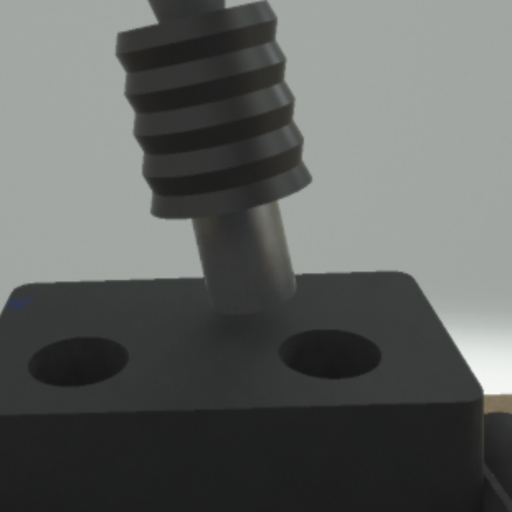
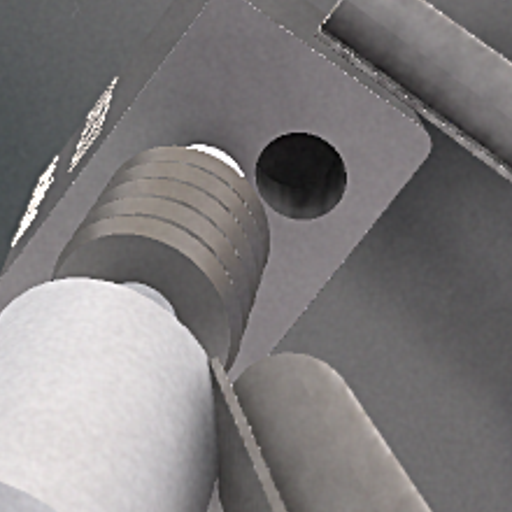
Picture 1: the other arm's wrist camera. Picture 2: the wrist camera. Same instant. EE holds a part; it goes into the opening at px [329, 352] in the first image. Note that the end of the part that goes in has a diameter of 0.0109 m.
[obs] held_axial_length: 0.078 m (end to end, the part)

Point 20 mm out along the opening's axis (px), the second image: (313, 233)
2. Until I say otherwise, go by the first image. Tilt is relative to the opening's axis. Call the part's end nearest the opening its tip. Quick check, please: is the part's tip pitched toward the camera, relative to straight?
Yes
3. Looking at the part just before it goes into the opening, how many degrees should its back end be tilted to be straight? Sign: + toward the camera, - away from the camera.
+5°
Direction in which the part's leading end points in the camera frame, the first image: [0.22, 0.98, 0.03]
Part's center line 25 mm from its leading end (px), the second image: (160, 274)
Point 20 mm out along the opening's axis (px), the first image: (325, 179)
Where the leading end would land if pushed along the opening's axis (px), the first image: (254, 317)
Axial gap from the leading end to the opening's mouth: 2.6 mm
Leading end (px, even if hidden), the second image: (204, 184)
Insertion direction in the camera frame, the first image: [0.05, 0.99, 0.14]
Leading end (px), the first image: (253, 298)
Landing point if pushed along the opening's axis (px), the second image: (204, 178)
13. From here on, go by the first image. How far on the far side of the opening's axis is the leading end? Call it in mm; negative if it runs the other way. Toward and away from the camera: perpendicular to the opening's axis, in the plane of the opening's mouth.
8.6
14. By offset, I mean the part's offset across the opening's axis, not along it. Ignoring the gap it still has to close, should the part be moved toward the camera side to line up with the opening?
Yes
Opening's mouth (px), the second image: (300, 176)
